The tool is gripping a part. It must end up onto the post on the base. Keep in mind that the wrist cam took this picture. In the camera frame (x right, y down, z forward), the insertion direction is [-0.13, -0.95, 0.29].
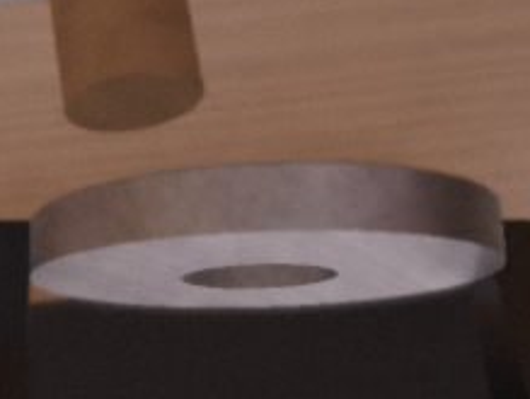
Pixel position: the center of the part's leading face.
[256, 220]
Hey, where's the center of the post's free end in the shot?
[134, 103]
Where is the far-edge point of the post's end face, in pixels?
[141, 128]
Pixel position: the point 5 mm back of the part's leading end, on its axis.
[258, 266]
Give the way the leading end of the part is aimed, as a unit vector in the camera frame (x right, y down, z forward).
[0.00, -0.98, 0.20]
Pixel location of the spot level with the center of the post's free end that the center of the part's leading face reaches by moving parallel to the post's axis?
[232, 98]
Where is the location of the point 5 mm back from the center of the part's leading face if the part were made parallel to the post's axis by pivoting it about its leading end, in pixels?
[264, 265]
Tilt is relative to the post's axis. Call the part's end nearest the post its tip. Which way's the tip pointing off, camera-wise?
Toward the camera.
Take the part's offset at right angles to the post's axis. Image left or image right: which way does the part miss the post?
Image right
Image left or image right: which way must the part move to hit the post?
Image left
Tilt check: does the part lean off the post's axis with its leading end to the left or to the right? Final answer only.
Right
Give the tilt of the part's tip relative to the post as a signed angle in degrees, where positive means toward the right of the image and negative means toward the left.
+8.0°
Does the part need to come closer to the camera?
Yes.
